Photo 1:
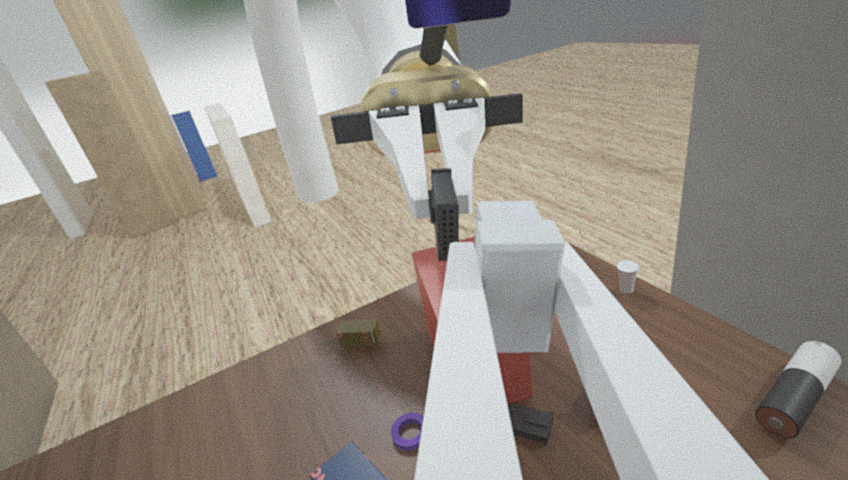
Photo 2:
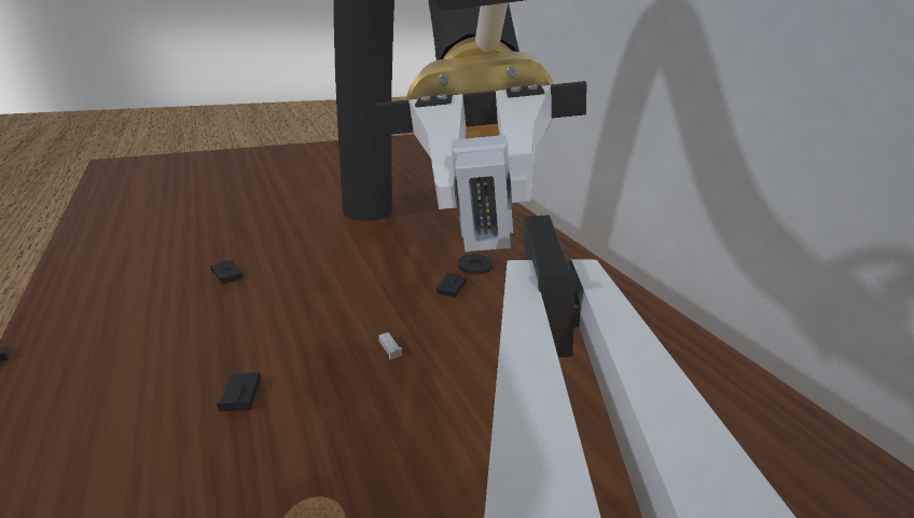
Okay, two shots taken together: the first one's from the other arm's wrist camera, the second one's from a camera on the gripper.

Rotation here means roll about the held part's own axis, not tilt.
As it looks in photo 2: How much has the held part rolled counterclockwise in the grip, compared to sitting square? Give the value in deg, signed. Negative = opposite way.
4
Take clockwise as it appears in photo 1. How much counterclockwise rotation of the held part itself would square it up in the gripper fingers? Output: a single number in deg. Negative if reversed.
4
